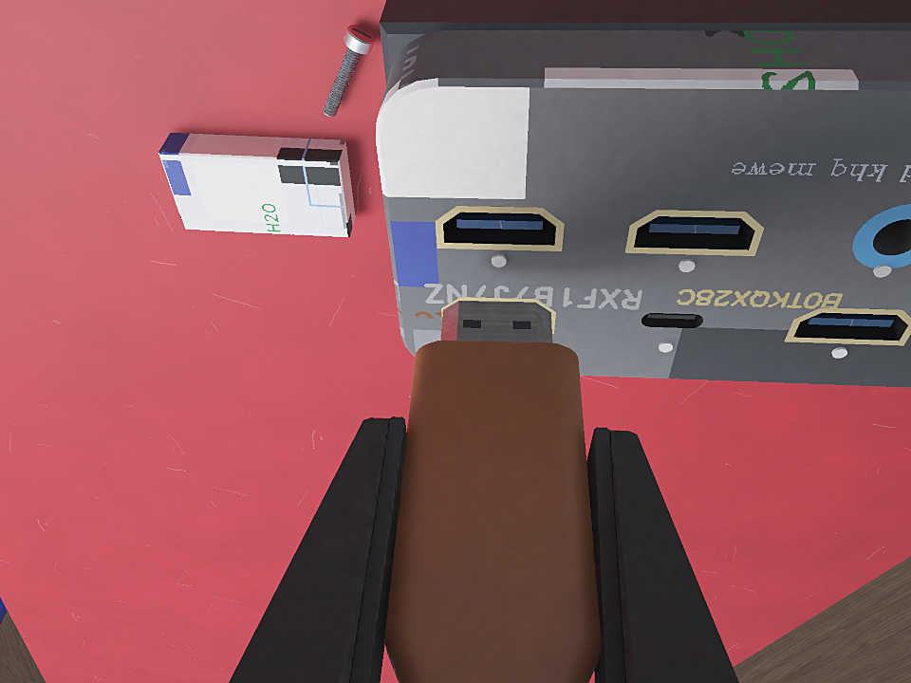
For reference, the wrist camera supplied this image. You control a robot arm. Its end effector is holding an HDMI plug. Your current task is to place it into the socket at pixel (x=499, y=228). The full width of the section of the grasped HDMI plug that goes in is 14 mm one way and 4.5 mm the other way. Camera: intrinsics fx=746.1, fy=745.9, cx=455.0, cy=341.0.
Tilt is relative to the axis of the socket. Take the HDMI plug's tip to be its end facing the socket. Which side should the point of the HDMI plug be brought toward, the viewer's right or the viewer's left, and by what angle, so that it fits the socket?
The viewer's right, 2°
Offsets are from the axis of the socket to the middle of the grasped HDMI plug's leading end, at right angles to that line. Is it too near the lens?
No
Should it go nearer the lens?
Yes
